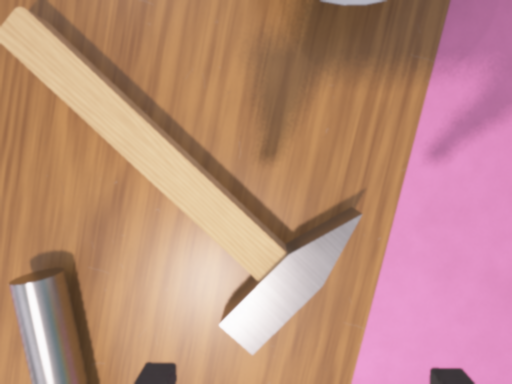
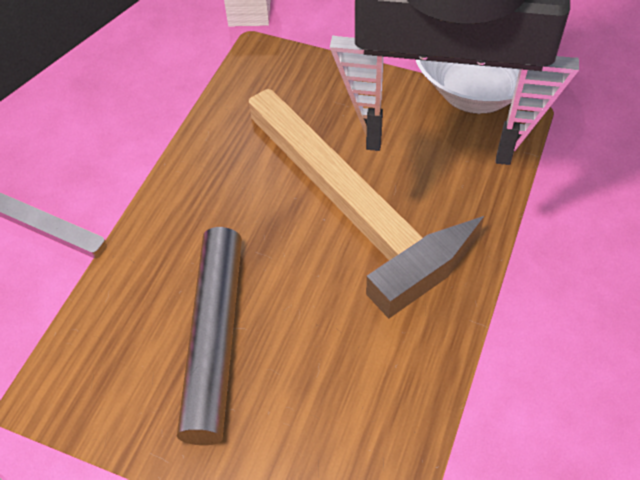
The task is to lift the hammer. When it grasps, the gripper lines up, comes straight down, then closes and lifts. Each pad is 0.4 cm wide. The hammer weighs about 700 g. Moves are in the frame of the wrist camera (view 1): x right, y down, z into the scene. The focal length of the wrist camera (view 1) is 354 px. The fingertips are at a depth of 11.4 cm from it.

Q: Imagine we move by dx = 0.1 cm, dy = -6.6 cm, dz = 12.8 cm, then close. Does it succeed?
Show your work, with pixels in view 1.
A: Open fingertips: (219, 181) and (338, 181)
Their height above the table: 0.6 cm
Way in: a finger hits the hammer at (201, 179).
Answer: No
